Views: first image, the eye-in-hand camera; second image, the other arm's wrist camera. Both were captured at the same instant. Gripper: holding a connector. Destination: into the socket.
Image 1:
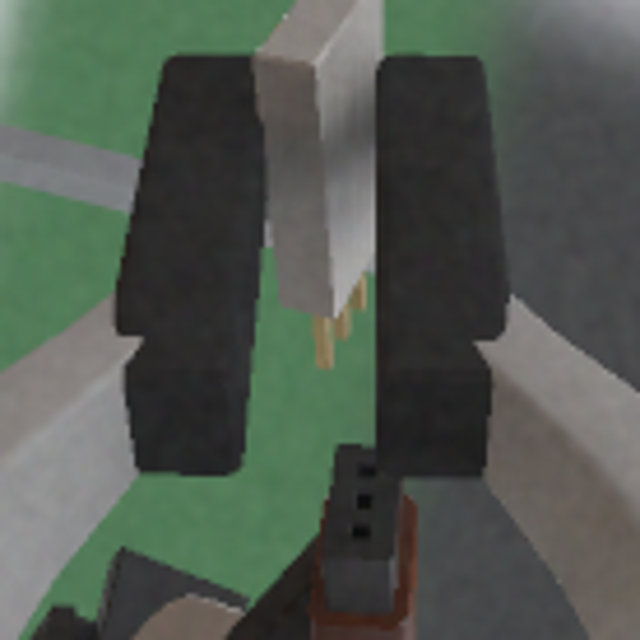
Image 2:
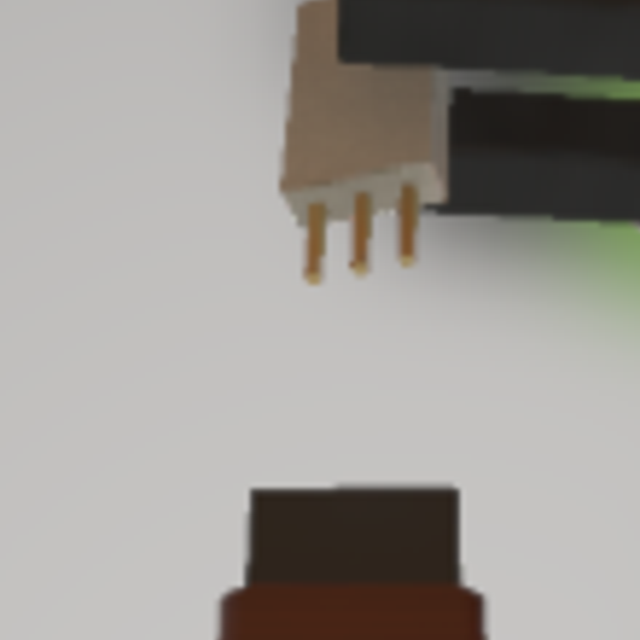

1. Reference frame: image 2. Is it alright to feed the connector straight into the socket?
Not yet. Roll the connector 17 degrees counterclockwise, as seen from its rear end. Move the connector 1 mm away from the camera. Then push it straight in.
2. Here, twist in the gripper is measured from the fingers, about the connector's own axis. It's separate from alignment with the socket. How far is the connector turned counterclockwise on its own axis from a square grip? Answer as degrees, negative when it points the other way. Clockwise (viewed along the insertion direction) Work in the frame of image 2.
-21
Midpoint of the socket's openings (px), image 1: [363, 500]
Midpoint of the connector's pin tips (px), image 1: [342, 334]
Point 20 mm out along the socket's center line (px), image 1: [359, 344]
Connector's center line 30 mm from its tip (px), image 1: [318, 21]
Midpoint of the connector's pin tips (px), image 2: [359, 270]
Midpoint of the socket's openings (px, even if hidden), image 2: [355, 516]
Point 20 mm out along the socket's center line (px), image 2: [360, 293]
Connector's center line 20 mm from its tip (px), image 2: [369, 87]
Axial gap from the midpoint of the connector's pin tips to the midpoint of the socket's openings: 21 mm
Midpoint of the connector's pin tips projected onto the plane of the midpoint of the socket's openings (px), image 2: [354, 504]
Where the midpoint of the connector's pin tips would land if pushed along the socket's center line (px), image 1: [348, 499]
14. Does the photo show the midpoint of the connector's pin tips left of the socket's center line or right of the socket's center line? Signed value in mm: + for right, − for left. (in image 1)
-1
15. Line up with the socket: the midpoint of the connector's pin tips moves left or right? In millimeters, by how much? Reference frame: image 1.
Right, 1 mm
